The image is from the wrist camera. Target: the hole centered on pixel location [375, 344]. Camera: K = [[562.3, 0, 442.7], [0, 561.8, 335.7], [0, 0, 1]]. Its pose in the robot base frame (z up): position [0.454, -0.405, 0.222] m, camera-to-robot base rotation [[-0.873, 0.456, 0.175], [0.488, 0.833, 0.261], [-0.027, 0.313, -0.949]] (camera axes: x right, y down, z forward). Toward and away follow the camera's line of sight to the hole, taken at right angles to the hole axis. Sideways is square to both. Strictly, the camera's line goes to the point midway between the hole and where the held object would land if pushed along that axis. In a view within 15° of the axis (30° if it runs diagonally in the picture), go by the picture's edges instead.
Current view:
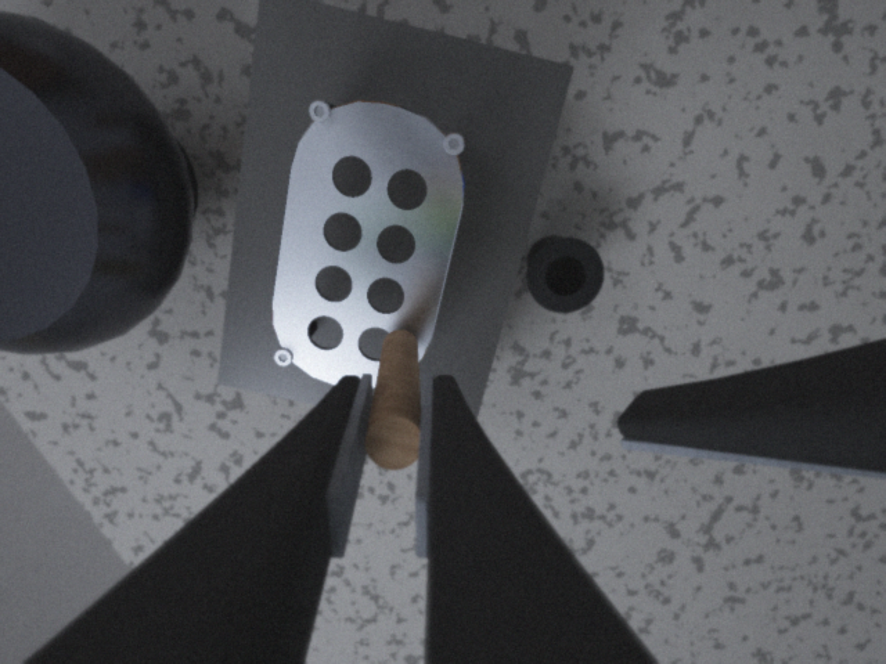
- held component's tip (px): [400, 346]
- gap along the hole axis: 2 mm
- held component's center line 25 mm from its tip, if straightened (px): [389, 383]
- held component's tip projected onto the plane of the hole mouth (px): [401, 343]
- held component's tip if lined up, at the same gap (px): [374, 347]
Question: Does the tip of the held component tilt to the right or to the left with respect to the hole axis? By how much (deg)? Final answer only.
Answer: 3.0 deg left
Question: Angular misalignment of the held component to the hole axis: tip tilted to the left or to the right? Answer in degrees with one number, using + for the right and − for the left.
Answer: -3.0
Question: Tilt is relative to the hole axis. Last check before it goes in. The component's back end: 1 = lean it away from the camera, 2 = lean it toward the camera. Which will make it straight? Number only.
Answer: 1
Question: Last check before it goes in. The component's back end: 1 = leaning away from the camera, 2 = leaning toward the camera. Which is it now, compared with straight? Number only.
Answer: 2
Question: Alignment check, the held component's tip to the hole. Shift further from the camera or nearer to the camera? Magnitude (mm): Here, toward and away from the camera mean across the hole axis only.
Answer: 3 mm further
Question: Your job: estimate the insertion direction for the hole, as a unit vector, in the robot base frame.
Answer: [0.00, 0.00, -1.00]
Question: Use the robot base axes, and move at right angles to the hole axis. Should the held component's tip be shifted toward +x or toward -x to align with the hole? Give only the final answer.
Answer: +x
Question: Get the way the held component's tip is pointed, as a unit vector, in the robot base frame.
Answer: [0.11, 0.02, -0.99]
